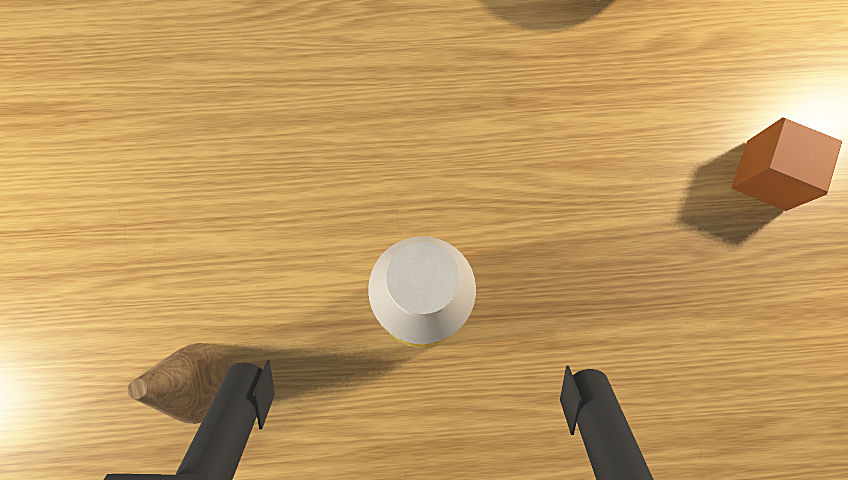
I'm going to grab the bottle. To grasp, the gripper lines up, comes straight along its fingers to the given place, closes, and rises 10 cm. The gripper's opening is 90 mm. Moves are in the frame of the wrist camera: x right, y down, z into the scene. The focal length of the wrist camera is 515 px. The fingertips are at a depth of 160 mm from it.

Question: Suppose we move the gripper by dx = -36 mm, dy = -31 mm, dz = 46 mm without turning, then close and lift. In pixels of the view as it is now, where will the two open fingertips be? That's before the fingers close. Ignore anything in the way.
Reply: (215, 267) and (441, 272)

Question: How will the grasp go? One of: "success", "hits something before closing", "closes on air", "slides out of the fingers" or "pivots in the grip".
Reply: hits something before closing
